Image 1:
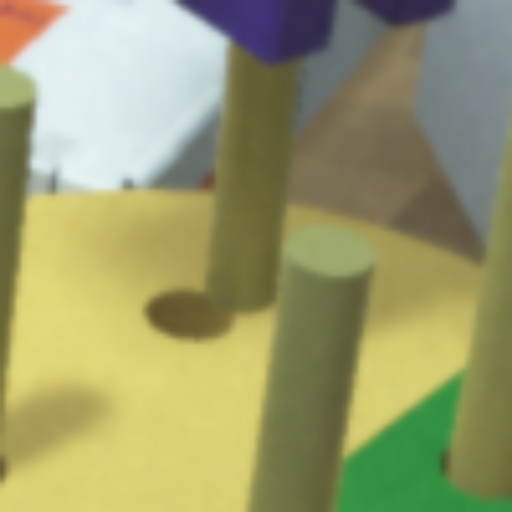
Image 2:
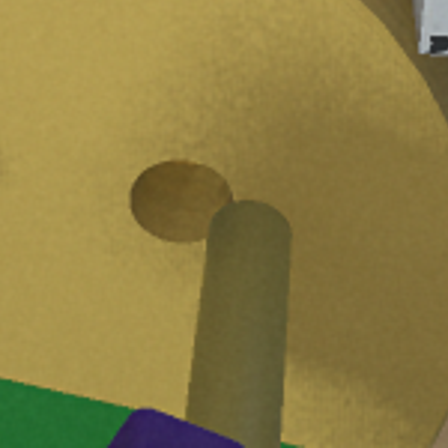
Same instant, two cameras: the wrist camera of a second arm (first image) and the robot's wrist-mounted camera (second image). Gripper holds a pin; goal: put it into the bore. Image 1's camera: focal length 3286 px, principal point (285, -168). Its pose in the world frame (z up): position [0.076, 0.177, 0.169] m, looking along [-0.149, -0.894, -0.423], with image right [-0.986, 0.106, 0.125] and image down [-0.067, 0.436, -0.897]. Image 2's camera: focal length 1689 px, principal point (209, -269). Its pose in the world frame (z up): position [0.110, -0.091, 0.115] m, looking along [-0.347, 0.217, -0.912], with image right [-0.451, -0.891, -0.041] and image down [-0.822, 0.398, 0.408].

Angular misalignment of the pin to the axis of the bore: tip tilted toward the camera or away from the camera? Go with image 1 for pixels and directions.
away
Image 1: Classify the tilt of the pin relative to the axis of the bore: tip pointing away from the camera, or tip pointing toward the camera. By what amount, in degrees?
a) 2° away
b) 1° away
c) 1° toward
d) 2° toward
a
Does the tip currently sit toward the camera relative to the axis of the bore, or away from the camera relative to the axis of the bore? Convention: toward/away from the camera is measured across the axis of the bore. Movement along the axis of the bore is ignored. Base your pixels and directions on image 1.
away
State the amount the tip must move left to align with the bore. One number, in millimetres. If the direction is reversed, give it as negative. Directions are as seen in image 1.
3.9
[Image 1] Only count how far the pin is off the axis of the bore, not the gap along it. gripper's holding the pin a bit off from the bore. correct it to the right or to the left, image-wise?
to the left
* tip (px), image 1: (240, 292)
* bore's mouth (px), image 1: (189, 315)
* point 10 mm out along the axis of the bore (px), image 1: (203, 212)
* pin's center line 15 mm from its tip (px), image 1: (255, 140)
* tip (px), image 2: (249, 234)
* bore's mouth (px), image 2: (181, 202)
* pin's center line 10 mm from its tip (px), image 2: (241, 332)
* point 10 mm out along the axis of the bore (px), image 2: (173, 300)
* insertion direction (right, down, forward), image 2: [0.04, -0.41, 0.91]
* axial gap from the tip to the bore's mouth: 0.3 mm
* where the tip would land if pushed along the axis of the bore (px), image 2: (250, 231)
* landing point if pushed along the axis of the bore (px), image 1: (240, 295)
